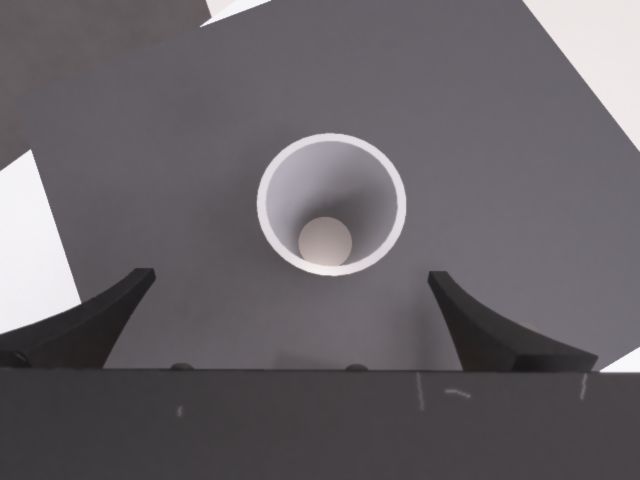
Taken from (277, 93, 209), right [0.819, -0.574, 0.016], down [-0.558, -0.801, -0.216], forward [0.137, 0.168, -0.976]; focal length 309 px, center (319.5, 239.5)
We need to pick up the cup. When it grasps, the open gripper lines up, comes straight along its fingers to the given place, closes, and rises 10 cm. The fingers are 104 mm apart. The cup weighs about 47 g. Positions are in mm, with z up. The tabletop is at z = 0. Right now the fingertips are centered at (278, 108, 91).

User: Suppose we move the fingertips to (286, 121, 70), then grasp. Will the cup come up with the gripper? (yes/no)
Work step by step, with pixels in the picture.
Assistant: Open fingertips: (180, 243) and (407, 246)
Their height above the table: 70 mm
Way in: clear.
The fingers overlap it by 23 mm from their tips.
They meet a corner or a slope.
That's too steep for friction to hold.
Answer: no

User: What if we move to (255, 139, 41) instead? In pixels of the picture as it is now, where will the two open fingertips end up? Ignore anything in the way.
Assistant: (136, 259) and (327, 261)

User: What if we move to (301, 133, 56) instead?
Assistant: (206, 215) and (408, 217)
